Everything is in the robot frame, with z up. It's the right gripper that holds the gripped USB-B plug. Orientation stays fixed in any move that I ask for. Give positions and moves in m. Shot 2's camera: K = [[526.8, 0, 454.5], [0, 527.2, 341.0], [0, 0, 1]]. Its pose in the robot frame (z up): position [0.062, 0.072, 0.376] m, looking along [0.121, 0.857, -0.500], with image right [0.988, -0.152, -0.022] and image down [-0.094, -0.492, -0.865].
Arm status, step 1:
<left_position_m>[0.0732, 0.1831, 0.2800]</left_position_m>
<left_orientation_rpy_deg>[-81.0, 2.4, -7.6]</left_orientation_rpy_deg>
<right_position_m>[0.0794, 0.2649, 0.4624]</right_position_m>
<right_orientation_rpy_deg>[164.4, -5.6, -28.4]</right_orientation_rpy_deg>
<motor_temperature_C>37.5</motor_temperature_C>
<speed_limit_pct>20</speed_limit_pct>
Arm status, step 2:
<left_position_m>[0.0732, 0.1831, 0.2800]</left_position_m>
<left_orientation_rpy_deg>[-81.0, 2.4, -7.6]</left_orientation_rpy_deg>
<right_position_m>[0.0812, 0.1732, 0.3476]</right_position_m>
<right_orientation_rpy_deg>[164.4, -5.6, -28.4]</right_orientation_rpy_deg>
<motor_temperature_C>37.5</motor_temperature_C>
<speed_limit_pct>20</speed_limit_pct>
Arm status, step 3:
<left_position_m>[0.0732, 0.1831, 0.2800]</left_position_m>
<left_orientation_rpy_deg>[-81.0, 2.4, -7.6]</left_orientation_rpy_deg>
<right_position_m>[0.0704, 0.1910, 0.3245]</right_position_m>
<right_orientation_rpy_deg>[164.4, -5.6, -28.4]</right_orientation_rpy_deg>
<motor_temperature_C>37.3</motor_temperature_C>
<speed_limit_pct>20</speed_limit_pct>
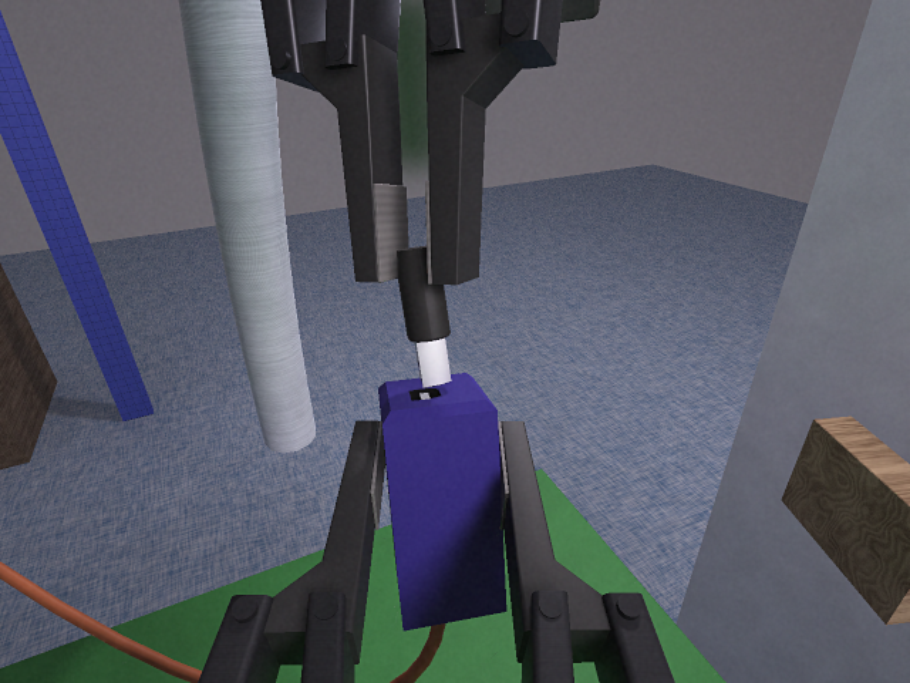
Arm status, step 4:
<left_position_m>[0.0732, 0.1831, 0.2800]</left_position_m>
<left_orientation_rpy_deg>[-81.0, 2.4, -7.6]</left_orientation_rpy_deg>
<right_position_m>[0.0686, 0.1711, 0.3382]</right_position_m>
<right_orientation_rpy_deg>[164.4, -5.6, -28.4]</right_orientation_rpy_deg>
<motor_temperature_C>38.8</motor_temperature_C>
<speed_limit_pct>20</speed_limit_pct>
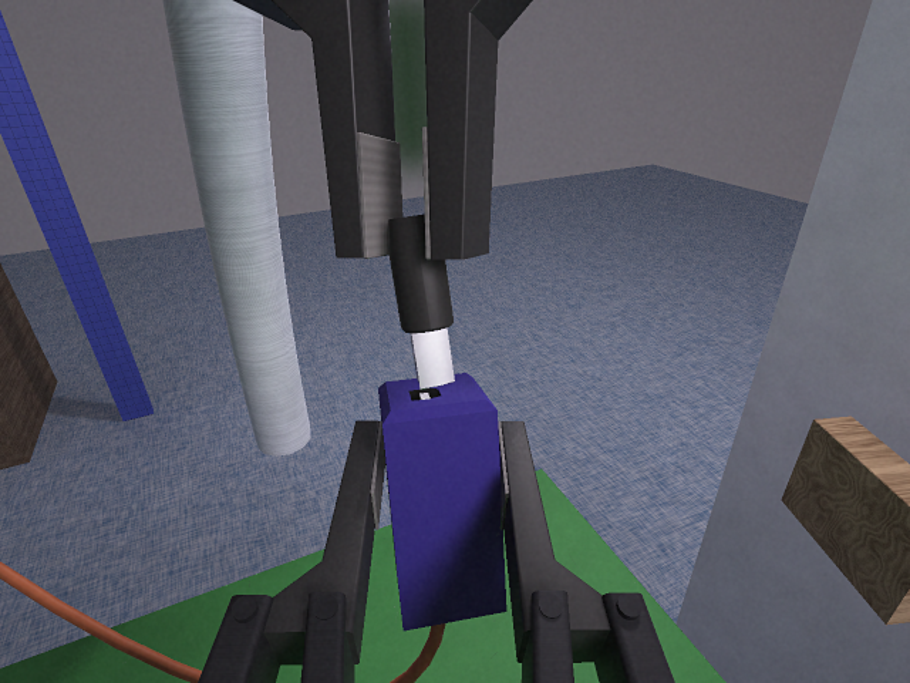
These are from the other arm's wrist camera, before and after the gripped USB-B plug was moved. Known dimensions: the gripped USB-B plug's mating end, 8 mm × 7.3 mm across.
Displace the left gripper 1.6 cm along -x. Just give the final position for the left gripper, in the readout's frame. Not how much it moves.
[0.0572, 0.1831, 0.2800]

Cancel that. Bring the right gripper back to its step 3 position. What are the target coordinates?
[0.0704, 0.1910, 0.3245]
